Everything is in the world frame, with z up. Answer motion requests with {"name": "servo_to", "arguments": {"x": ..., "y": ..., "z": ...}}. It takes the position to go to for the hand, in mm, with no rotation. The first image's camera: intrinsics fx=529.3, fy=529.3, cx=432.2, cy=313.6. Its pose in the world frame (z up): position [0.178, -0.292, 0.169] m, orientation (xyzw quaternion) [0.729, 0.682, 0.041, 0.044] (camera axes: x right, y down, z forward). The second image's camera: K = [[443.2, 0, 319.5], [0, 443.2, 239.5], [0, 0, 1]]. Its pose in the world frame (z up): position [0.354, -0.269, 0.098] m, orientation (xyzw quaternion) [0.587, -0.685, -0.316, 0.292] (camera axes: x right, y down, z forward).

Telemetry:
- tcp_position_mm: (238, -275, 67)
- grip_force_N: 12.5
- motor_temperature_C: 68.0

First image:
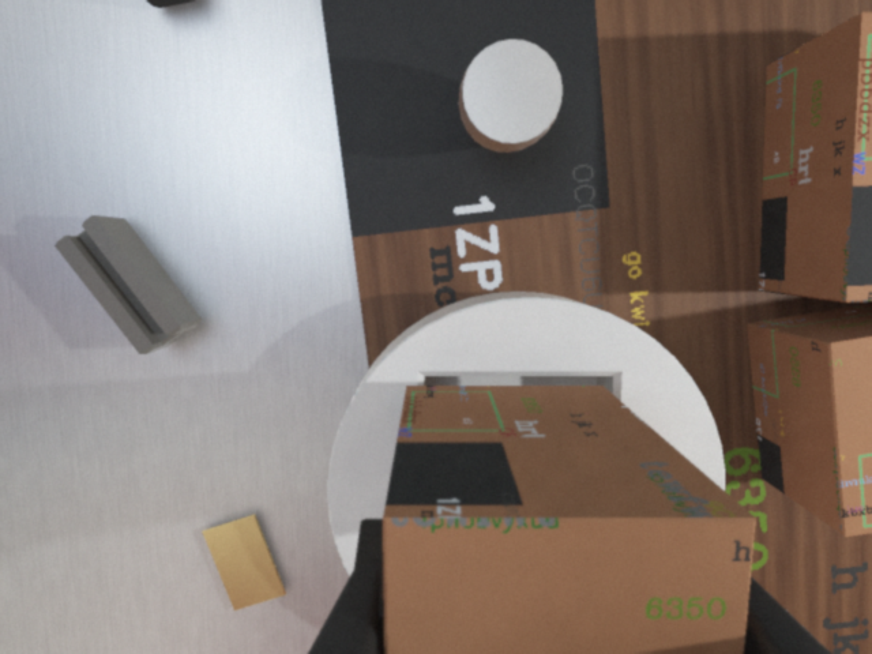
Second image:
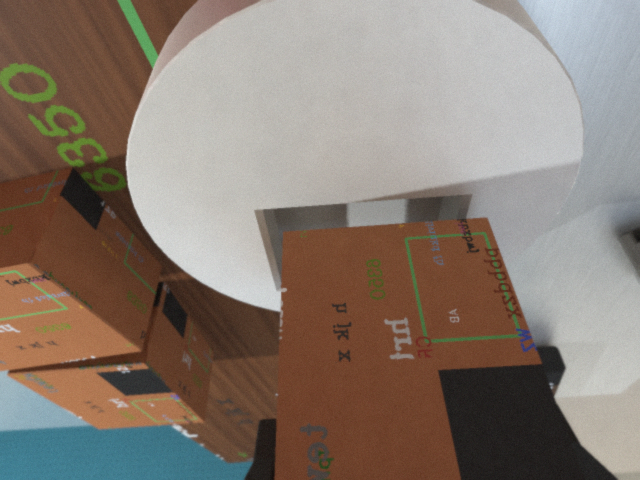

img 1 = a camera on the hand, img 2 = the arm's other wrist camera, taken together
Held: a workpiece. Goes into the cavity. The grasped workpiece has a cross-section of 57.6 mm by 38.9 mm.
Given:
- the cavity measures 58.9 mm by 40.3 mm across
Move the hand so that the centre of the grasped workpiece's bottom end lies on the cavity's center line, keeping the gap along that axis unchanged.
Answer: {"name": "servo_to", "arguments": {"x": 238, "y": -269, "z": 67}}
